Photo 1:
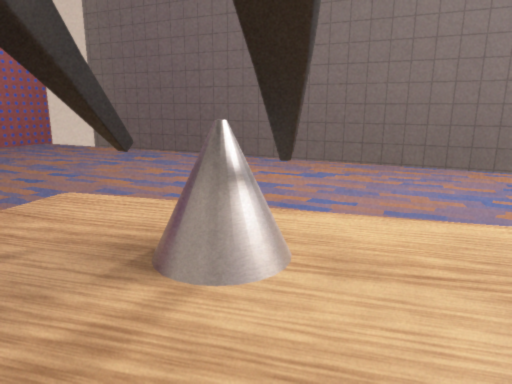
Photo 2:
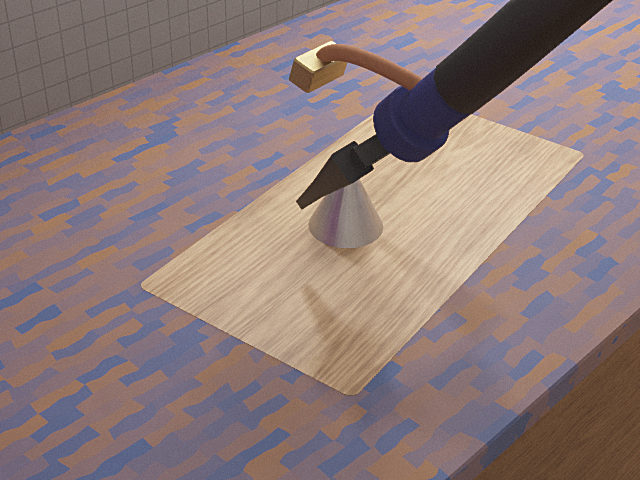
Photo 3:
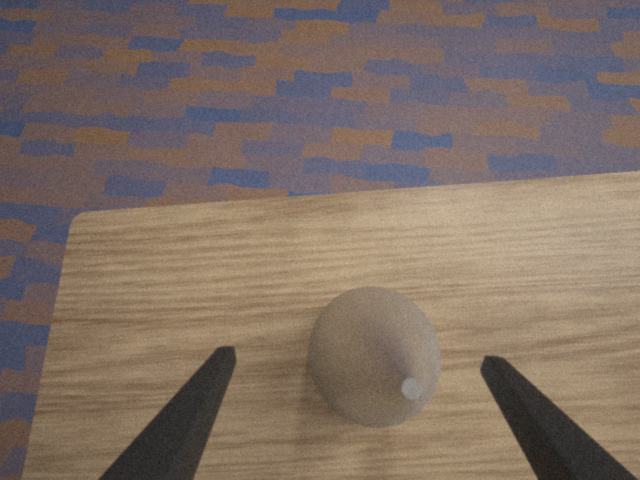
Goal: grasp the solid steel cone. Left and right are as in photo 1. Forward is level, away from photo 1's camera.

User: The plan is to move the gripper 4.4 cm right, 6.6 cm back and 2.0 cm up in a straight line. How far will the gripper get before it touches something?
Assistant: All the way
